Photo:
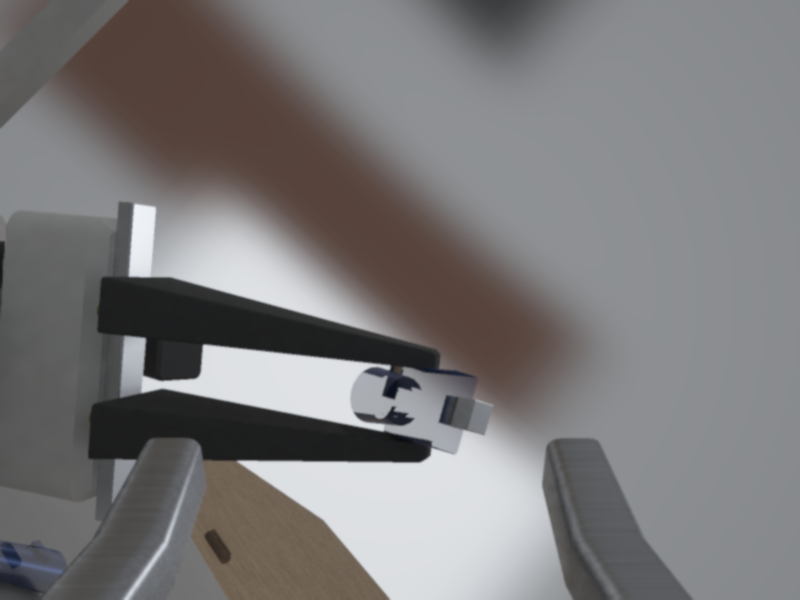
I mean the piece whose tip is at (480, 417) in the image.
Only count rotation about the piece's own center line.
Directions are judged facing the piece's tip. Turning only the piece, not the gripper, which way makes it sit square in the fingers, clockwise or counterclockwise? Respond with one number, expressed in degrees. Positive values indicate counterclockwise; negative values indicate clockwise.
14
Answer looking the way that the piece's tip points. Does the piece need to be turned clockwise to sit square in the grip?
yes
